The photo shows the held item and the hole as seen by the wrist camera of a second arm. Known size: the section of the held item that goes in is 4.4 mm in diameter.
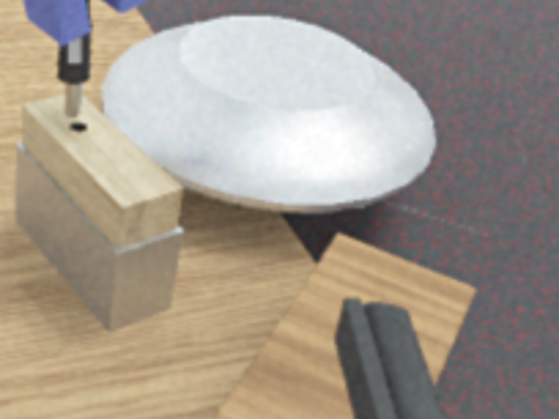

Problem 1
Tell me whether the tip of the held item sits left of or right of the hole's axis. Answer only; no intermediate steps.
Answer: left

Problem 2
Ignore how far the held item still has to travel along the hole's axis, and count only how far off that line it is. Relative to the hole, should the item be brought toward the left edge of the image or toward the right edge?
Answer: It should be brought toward the right edge.

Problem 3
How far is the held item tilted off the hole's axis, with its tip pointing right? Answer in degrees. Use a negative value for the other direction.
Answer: 1

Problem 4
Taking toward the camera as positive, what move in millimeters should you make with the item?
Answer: 3 mm

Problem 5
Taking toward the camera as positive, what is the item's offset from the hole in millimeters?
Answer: -3 mm

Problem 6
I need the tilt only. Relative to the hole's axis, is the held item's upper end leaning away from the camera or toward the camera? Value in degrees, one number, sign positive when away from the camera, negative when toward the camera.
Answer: 1

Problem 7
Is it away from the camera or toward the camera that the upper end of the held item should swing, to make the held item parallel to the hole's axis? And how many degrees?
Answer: toward, 1°
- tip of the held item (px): (72, 113)
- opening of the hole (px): (78, 127)
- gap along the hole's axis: 2 mm
